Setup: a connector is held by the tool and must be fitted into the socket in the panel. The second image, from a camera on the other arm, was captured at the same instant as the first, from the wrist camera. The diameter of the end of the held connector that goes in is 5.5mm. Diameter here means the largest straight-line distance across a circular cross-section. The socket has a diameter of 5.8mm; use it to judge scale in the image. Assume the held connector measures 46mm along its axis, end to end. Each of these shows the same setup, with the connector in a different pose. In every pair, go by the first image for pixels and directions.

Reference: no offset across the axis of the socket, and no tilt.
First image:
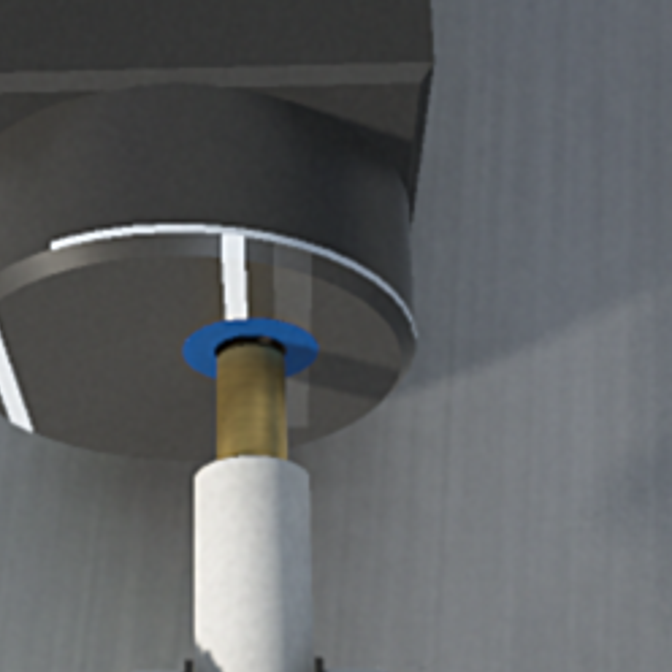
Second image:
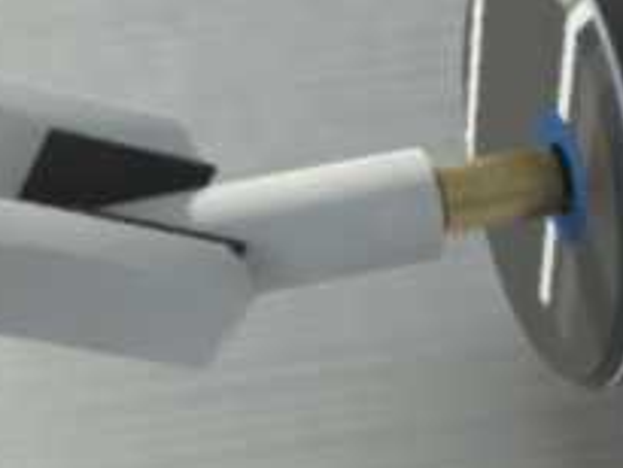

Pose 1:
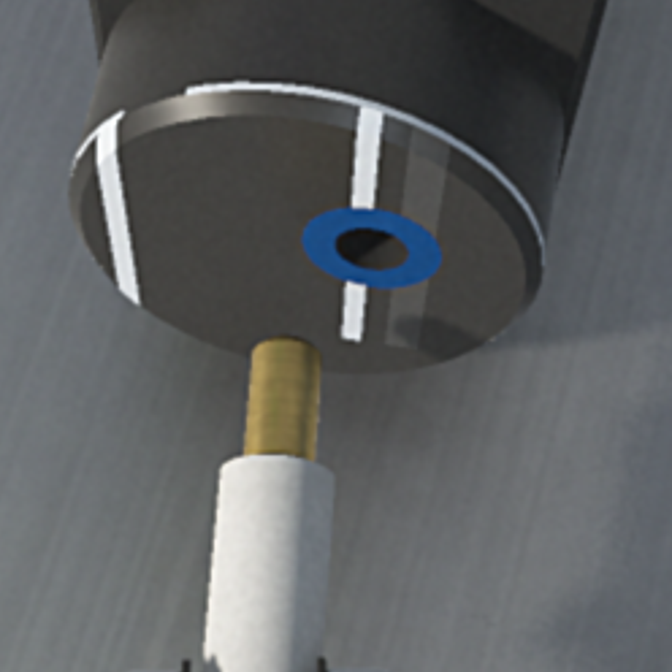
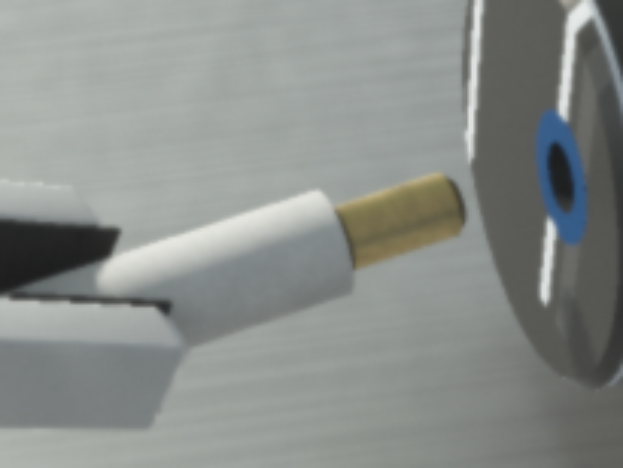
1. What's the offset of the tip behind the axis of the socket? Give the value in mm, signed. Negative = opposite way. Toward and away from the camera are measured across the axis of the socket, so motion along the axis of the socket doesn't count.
5.4
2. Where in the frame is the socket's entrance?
(371, 249)
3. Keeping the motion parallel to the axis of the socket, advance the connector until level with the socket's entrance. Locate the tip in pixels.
(303, 273)

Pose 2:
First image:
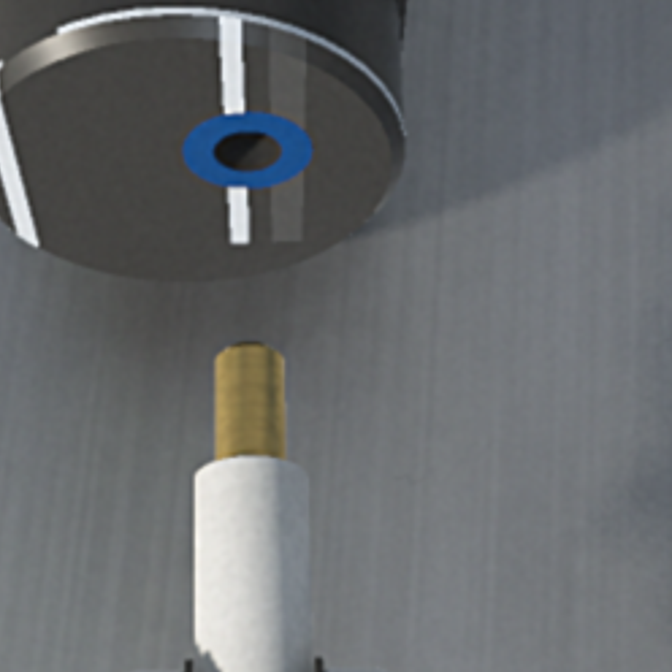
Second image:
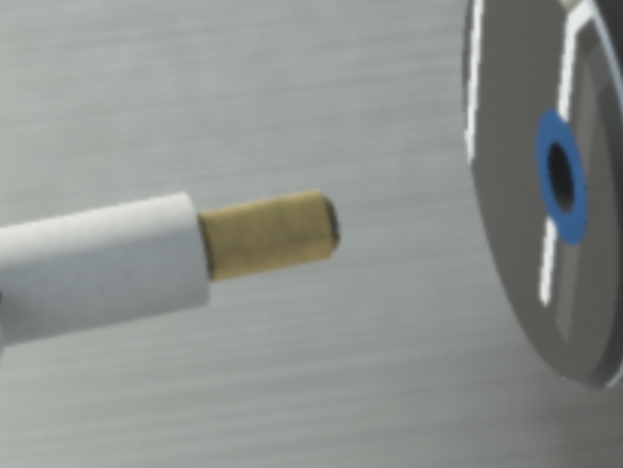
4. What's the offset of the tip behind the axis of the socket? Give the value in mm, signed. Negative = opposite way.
0.1
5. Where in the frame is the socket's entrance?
(247, 151)
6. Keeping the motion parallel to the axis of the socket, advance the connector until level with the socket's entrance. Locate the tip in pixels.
(246, 152)

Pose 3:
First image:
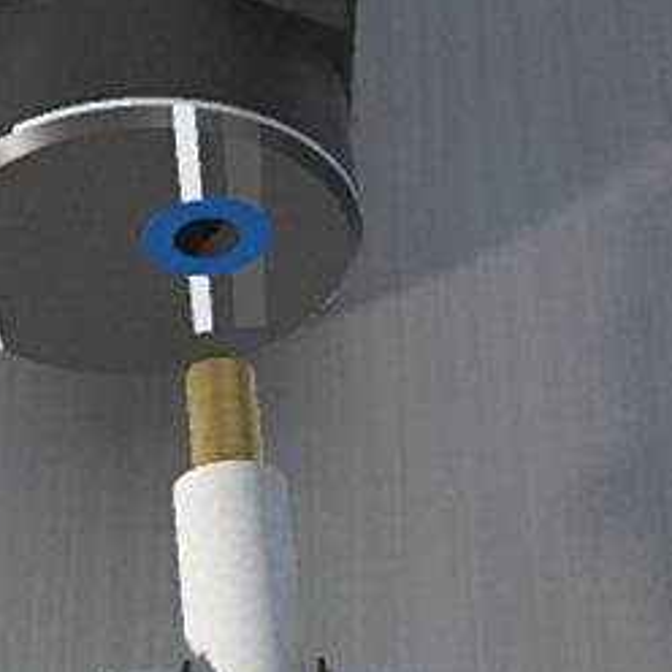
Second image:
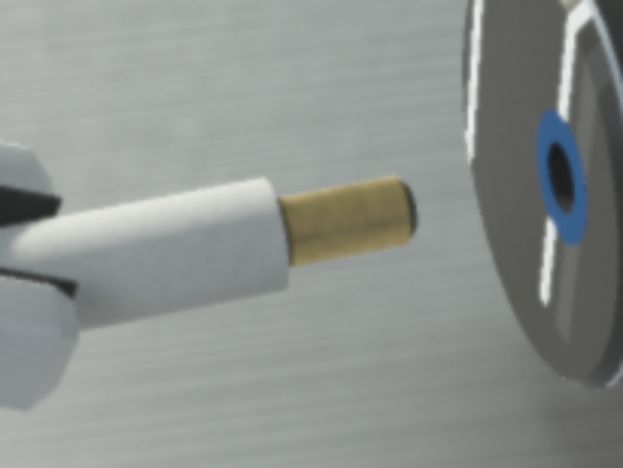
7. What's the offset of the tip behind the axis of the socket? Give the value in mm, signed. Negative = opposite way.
0.1
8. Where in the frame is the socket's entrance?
(207, 238)
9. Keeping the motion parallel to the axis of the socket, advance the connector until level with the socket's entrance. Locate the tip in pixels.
(207, 238)
